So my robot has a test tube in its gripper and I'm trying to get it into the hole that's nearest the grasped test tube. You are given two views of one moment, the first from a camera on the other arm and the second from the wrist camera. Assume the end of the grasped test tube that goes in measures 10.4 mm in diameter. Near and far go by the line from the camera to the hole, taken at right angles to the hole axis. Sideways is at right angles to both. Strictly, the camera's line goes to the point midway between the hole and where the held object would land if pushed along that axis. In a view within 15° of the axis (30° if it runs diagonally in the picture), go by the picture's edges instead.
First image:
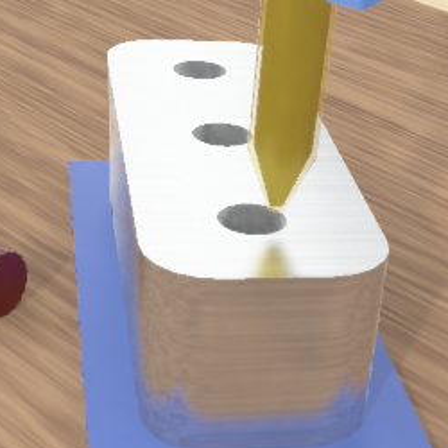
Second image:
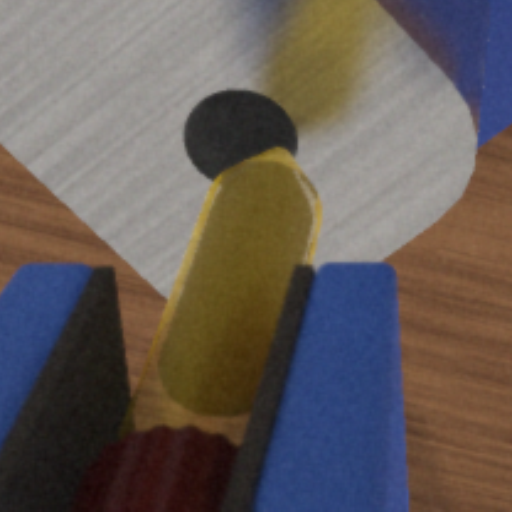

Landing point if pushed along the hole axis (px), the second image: (284, 143)
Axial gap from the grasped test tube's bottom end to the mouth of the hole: 3.1 mm

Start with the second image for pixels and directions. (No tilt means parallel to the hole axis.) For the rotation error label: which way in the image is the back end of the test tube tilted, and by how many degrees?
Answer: Right, 2°

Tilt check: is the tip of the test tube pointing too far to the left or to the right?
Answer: left
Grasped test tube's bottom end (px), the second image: (278, 159)
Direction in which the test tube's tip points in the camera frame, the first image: [-0.12, 0.79, 0.60]
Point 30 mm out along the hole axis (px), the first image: (264, 24)
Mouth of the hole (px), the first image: (252, 218)
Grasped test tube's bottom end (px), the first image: (275, 208)
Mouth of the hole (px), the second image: (240, 140)
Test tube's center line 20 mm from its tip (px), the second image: (243, 279)
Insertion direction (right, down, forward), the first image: [-0.09, 0.80, 0.59]
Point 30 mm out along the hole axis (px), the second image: (162, 326)

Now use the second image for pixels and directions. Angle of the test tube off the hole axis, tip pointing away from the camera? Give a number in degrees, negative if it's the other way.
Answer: 1
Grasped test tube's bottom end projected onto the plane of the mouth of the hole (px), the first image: (274, 227)
